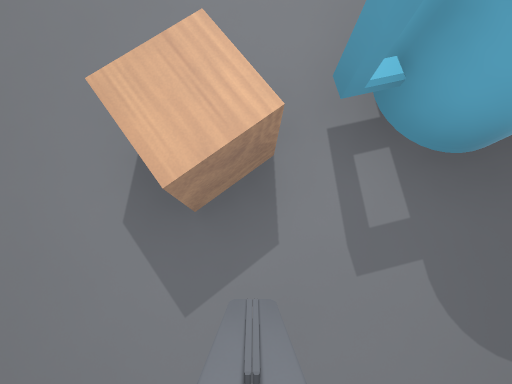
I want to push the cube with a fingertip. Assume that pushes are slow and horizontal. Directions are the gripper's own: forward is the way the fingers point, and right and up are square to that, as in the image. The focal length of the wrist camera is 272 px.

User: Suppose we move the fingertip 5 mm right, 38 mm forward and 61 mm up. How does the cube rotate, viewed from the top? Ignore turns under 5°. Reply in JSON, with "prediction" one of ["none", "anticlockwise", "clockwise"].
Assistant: {"prediction": "anticlockwise"}

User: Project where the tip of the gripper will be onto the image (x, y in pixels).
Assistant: (265, 115)

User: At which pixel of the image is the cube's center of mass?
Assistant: (198, 124)

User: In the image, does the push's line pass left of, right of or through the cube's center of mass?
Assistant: Right of it

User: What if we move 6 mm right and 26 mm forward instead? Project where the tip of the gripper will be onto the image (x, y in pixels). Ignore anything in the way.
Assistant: (266, 261)

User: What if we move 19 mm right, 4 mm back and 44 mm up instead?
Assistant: (321, 188)
